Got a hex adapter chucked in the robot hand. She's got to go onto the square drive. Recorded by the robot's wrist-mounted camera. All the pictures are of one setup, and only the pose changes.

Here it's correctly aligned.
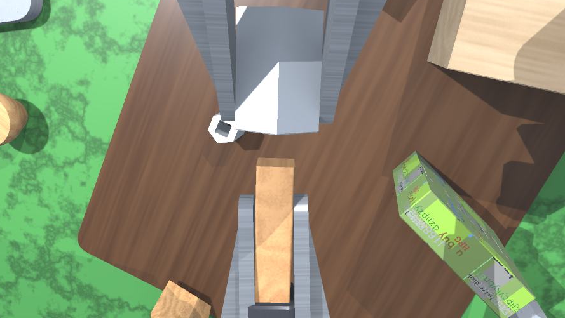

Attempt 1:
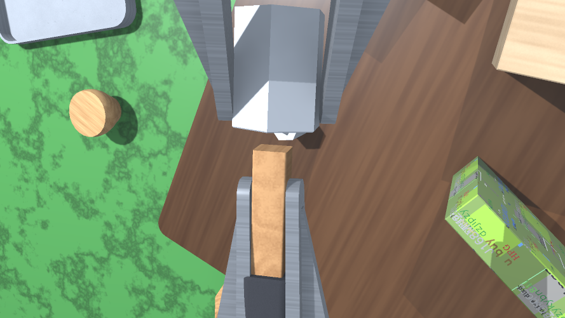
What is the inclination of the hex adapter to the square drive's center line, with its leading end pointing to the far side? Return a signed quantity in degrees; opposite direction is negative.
-2

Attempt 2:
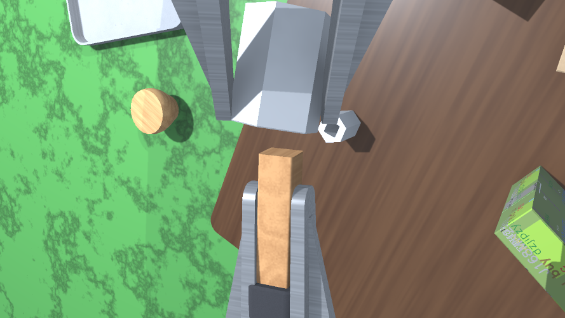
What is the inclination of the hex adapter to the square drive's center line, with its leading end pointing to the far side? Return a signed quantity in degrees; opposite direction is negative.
-5

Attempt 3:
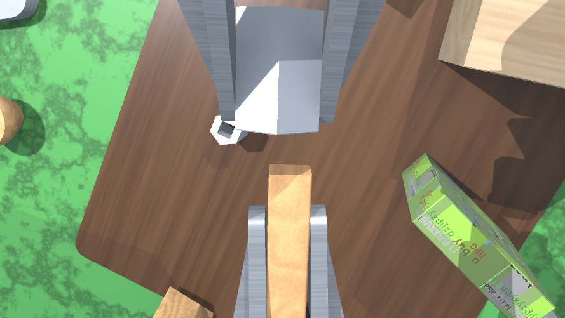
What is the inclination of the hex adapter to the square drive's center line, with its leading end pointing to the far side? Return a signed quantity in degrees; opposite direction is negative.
0

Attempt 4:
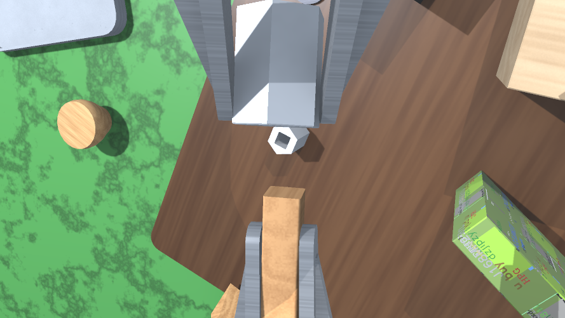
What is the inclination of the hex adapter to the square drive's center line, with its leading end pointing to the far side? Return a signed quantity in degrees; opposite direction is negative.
-10

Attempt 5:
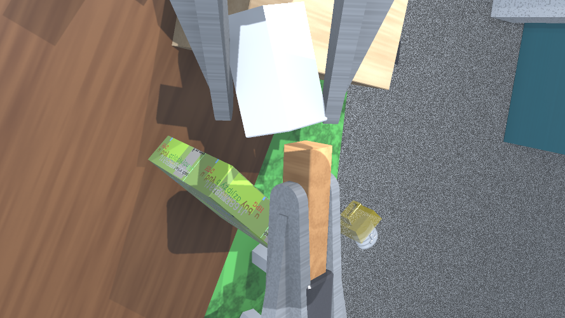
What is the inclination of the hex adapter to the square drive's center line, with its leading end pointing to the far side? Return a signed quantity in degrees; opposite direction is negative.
-2

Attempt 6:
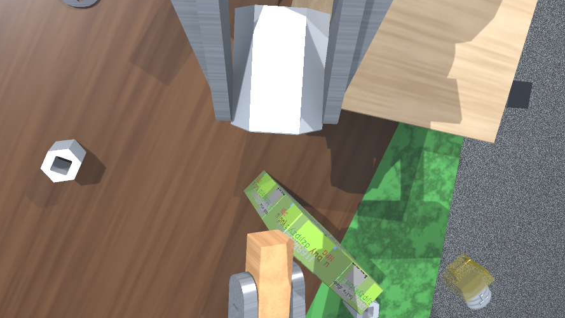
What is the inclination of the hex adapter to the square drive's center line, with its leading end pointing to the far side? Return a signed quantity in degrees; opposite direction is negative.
0

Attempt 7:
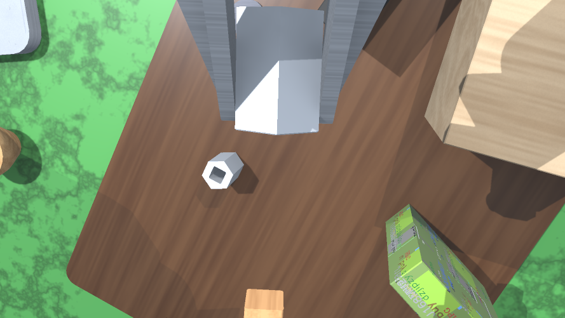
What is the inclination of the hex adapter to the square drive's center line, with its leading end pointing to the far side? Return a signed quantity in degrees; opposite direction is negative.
0
